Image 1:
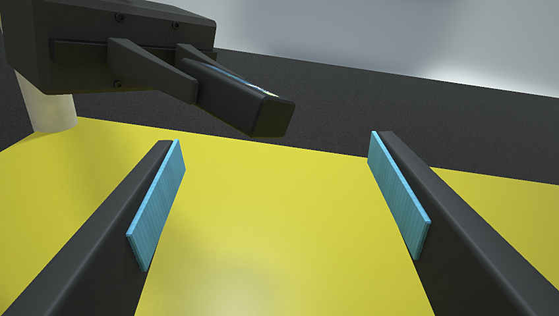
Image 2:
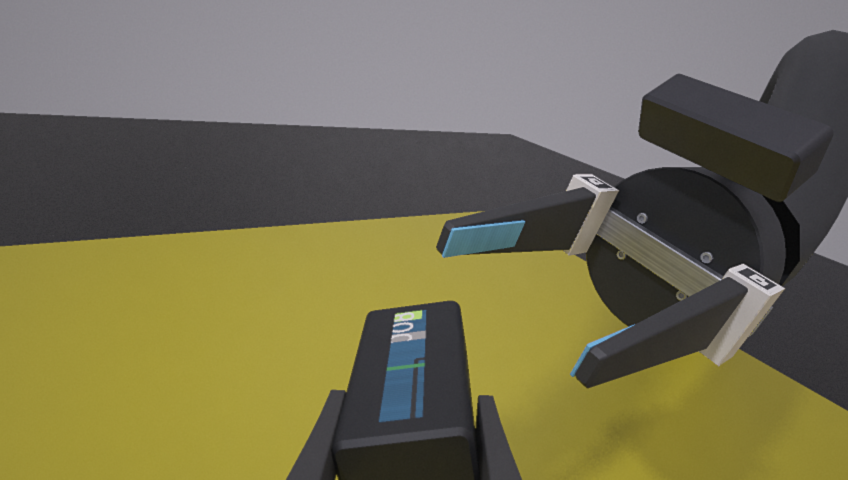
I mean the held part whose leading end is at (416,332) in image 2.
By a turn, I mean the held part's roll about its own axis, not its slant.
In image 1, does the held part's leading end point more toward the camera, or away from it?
Toward
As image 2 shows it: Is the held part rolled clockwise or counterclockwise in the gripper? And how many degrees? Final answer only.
Counterclockwise, 10.6°
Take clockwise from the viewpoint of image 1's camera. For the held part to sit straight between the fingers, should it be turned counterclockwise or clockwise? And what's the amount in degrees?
Counterclockwise, 10.6°
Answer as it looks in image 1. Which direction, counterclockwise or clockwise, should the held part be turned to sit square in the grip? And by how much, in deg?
Counterclockwise, 10.6°
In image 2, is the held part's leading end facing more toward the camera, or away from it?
Away
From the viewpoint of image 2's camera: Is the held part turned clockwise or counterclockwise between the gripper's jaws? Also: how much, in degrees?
Counterclockwise, 10.6°
